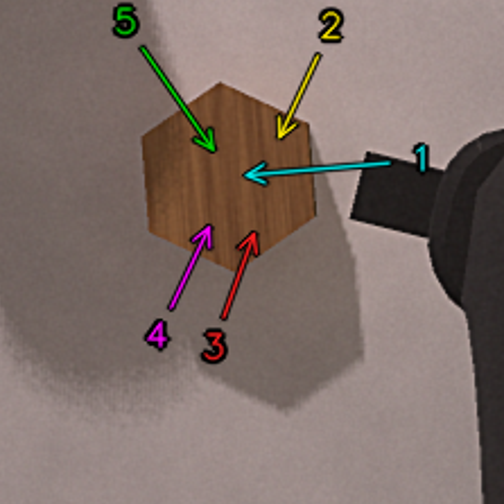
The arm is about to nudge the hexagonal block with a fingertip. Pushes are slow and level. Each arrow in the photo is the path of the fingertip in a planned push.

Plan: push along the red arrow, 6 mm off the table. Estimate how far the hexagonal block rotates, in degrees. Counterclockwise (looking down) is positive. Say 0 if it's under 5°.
13
